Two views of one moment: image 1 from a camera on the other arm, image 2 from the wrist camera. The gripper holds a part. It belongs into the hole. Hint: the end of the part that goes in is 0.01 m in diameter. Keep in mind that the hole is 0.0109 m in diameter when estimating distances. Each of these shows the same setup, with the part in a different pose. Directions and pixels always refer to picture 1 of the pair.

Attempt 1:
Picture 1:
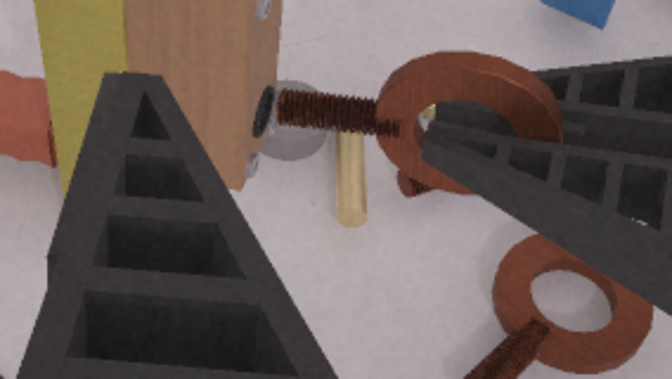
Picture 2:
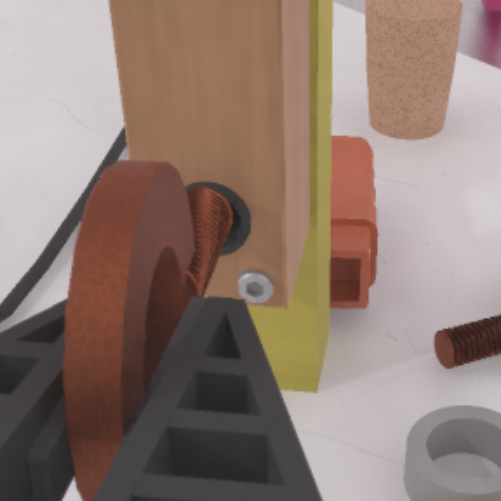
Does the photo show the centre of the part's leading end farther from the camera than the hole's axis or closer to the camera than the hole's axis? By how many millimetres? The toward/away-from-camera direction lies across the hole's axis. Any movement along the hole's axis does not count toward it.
2.8 mm closer
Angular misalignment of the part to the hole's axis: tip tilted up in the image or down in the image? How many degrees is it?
9° down

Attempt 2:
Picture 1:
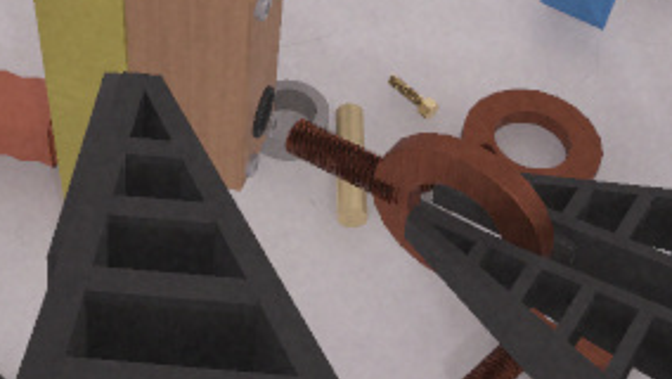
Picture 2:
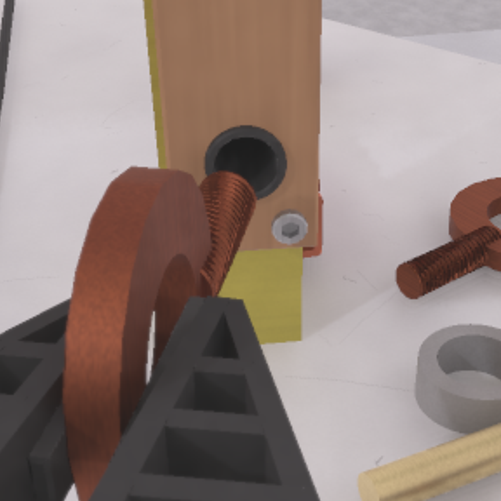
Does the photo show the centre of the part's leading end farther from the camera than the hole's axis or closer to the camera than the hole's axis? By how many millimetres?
2.2 mm closer
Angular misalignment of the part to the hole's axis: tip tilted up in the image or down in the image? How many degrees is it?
9° up

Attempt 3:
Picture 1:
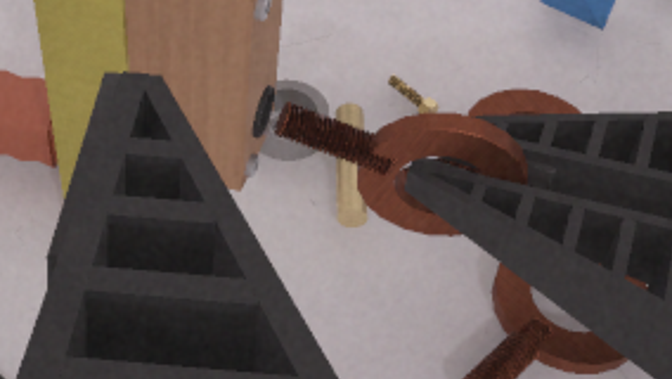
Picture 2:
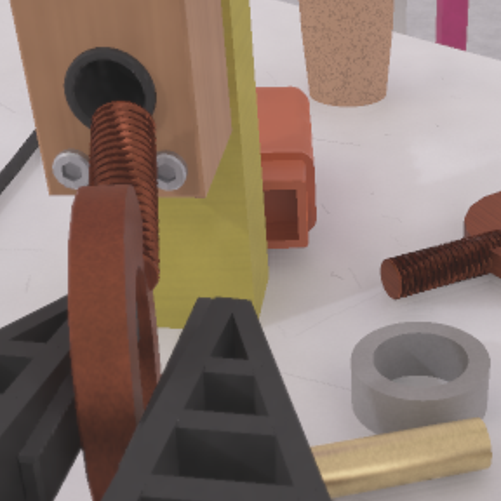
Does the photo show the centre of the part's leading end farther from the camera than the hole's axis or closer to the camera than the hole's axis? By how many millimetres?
4.3 mm farther
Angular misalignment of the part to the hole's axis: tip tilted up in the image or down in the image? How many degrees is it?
4° up

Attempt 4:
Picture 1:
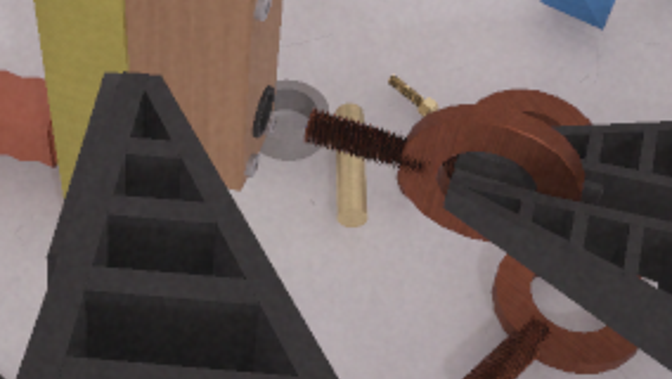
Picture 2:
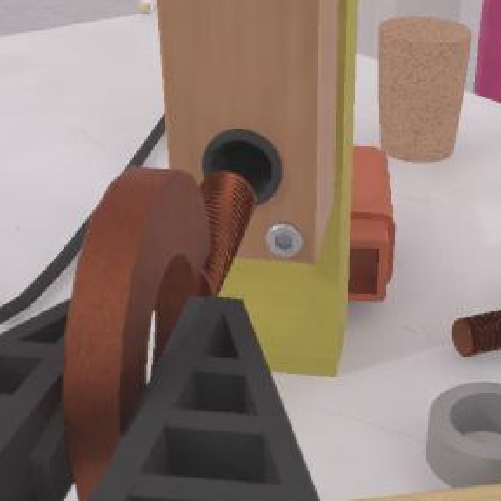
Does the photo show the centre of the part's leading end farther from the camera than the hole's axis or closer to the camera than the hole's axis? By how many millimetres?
0.0 mm
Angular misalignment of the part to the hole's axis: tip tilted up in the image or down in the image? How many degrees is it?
0°

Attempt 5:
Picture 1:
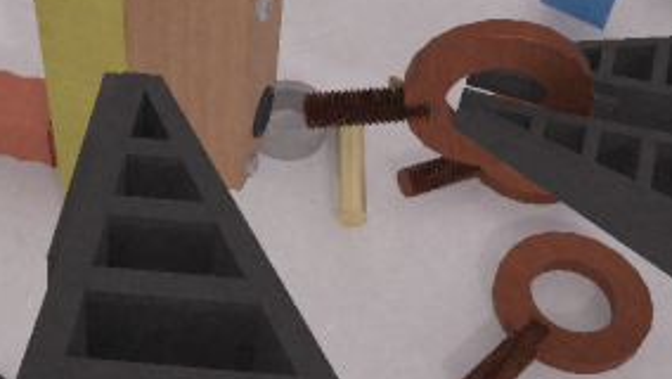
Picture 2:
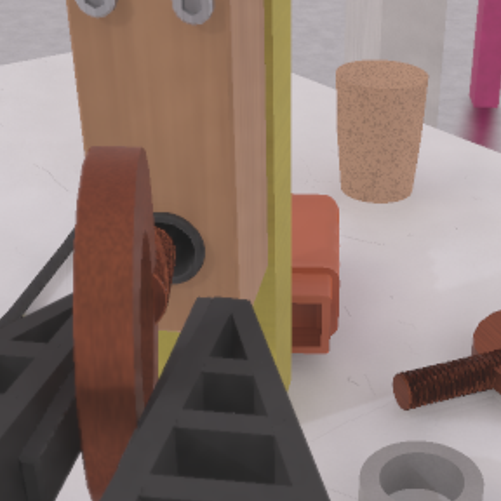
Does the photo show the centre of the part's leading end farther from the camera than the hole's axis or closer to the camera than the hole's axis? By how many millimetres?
3.8 mm closer
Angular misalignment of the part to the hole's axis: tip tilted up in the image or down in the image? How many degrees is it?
20° down
